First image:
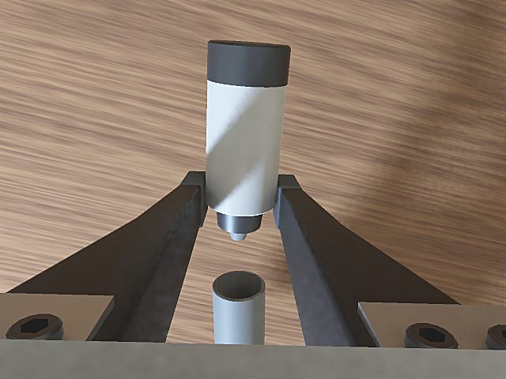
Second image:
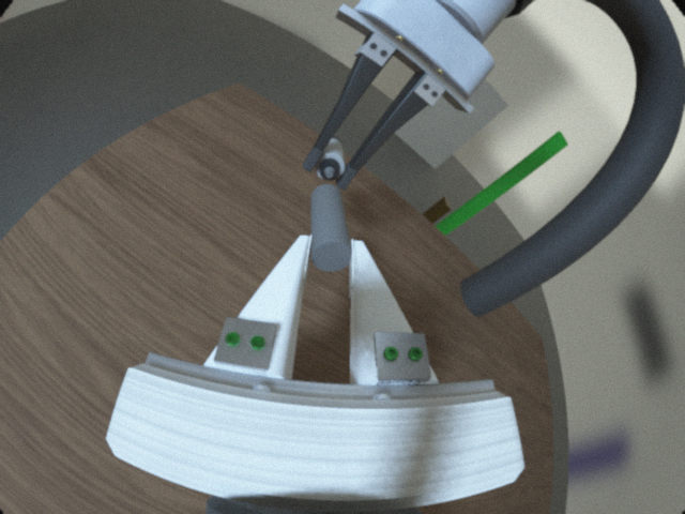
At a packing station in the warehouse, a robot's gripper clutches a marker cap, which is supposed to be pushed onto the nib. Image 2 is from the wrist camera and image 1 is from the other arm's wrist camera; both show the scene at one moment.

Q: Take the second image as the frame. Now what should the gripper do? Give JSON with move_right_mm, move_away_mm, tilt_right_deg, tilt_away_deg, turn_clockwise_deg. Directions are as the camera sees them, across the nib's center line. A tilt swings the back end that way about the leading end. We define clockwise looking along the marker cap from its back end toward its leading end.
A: {"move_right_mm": 1.5, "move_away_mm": -5.1, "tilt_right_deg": -4, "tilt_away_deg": -1, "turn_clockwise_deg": 0}
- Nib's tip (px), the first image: (238, 237)
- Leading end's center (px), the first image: (238, 284)
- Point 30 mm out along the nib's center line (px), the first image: (234, 310)
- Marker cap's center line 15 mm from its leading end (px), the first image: (239, 318)
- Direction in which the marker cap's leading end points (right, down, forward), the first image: [0.00, -0.93, -0.36]
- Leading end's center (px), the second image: (326, 197)
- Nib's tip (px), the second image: (329, 175)
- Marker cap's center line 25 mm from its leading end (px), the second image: (328, 220)
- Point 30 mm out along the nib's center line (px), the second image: (328, 196)
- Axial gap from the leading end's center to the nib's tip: 22 mm
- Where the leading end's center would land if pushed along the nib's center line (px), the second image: (327, 181)
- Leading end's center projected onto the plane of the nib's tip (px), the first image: (242, 230)
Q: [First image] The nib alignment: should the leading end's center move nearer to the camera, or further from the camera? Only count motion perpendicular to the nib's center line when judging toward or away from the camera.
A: Nearer
